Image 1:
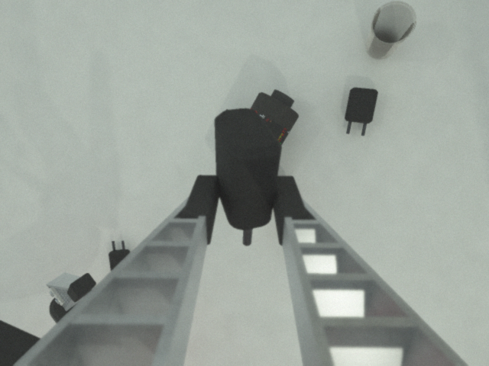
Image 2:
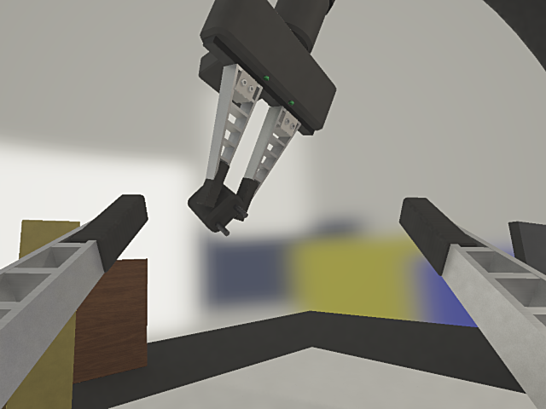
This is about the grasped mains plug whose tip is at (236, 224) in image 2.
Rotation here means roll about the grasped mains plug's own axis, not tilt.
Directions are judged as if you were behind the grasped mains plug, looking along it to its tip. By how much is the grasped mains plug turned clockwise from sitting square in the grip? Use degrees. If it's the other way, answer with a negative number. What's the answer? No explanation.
-17.8

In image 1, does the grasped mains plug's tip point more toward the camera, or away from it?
away

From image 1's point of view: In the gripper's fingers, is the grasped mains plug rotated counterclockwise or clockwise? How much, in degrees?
counterclockwise, 17.8°

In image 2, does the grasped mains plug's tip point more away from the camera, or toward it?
toward
